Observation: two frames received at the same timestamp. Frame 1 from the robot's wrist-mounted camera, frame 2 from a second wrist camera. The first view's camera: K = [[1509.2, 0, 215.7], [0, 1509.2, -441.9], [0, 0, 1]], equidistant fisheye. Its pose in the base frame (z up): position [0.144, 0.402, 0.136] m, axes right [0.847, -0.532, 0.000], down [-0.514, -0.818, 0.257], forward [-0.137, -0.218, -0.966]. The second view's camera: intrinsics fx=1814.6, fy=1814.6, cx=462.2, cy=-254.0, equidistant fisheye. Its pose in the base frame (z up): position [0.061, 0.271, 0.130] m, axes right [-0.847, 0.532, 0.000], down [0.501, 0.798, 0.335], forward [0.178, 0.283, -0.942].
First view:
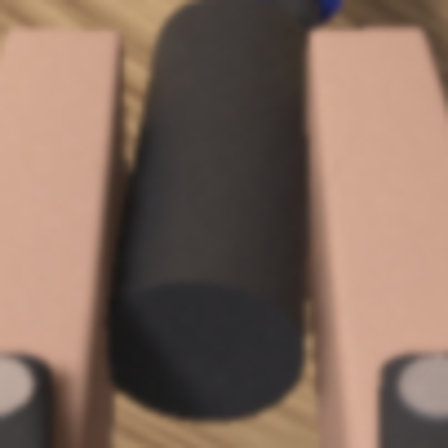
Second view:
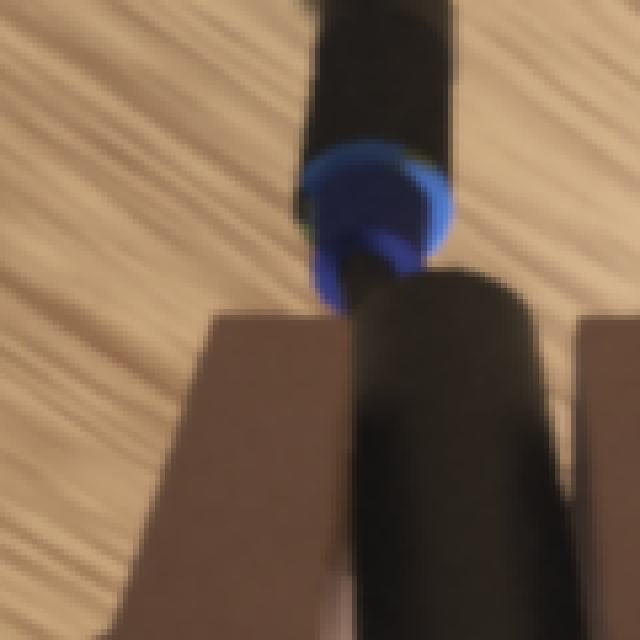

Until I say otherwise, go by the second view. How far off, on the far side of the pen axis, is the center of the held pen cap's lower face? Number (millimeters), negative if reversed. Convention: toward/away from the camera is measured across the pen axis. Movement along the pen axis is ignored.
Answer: -1.0
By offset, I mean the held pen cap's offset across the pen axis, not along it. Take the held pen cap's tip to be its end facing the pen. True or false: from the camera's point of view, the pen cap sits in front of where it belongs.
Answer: True
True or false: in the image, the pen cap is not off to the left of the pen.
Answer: True
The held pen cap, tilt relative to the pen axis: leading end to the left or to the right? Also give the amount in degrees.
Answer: Left, 4°
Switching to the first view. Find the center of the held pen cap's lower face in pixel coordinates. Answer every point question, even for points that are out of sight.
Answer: (233, 56)
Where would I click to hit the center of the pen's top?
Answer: (298, 29)
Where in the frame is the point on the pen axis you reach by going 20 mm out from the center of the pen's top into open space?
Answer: (310, 167)
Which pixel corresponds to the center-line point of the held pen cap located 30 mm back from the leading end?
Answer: (208, 290)
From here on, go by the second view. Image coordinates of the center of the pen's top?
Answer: (364, 321)
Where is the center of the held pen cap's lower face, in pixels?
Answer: (441, 341)
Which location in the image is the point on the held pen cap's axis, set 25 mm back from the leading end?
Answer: (466, 590)
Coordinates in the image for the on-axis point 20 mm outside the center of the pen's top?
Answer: (350, 507)
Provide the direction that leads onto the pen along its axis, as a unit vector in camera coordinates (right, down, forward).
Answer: [0.00, -0.33, 0.94]
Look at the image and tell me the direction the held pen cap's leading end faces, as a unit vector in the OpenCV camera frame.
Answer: [-0.07, -0.33, 0.94]
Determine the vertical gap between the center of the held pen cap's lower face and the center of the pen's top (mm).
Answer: 3.3 mm
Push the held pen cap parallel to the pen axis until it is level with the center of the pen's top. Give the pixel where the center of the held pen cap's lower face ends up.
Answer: (442, 314)
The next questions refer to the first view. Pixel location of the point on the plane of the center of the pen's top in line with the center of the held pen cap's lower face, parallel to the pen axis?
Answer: (233, 36)
